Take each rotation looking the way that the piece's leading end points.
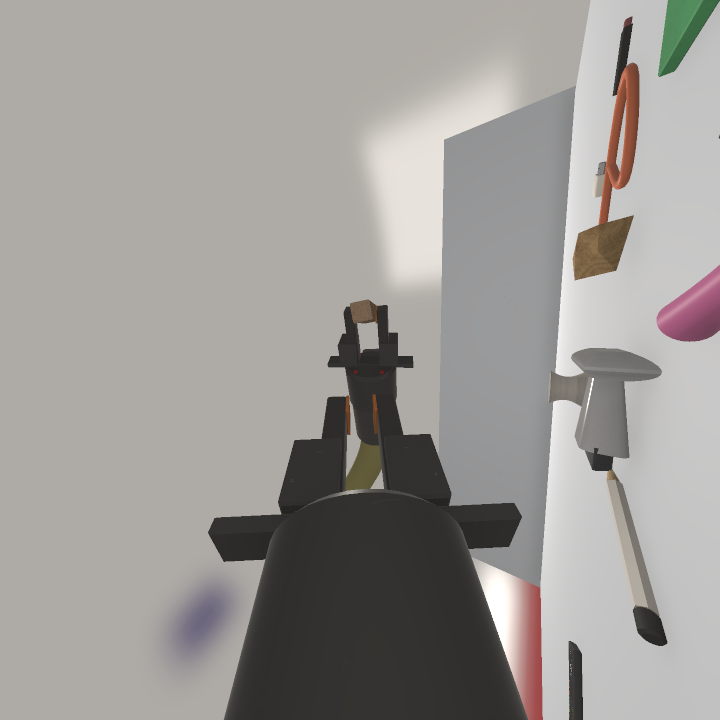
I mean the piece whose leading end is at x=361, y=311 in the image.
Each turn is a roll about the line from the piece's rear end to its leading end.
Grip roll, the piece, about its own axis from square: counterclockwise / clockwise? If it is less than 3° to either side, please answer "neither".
Clockwise
